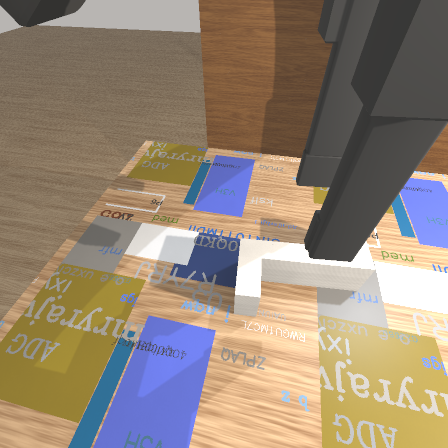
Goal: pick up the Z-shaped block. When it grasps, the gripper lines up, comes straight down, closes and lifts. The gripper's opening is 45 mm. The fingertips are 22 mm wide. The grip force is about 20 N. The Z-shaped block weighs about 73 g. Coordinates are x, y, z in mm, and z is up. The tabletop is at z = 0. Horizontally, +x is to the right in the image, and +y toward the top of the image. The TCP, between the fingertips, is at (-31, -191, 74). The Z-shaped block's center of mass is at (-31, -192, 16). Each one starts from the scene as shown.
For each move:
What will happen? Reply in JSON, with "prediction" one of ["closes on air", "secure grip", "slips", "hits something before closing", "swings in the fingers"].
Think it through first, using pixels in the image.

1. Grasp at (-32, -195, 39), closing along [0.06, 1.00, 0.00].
Open fingertips: (311, 279) and (301, 225)
Their height above the table: 39 mm
Way in: clear.
Between the pads: nothing. They close 7 mm short of it.
Answer: {"prediction": "closes on air"}

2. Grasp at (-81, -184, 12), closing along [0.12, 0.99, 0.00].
Open fingertips: (231, 284) and (236, 237)
Their height above the table: 12 mm
Way in: a finger hits the Z-shaped block at (248, 272).
Answer: {"prediction": "hits something before closing"}

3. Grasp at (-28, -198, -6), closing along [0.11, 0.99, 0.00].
Open fingertips: (300, 312) and (296, 263)
Their height above the table: -6 mm
Way in: a finger hits the table at (283, 251).
Answer: {"prediction": "hits something before closing"}

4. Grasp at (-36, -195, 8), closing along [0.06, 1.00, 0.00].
Open fingertips: (296, 300) and (288, 250)
Their height above the table: 8 mm
Way in: clear.
The fingers overlap it by 24 mm from their tips.
Width at the pads: 16 mm
Once gripped, the pads press on it head-on.
Weight: about 73 g
Center of mass: (299, 265), 5 mm horizontally from the middle of where it's gripped
The pads can hold that.
Answer: {"prediction": "secure grip"}

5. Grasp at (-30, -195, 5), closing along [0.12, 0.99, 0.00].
Open fingertips: (300, 301) and (296, 252)
Their height above the table: 5 mm
Way in: clear.
The fingers overlap it by 27 mm from their tips.
Width at the pads: 15 mm
Once gripped, the pads press on it head-on.
Weight: about 73 g
Center of mass: (299, 265), 2 mm horizontally from the middle of where it's gripped
The pads can hold that.
Answer: {"prediction": "secure grip"}

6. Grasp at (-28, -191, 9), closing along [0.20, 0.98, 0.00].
Open fingertips: (301, 294) and (301, 246)
Their height above the table: 9 mm
Way in: clear.
The fingers overlap it by 23 mm from their tips.
Width at the pads: 17 mm
Once gripped, the pads press on it head-on.
Weight: about 73 g
Center of mass: (299, 265), 3 mm horizontally from the middle of where it's gripped
The pads can hold that.
Answer: {"prediction": "secure grip"}
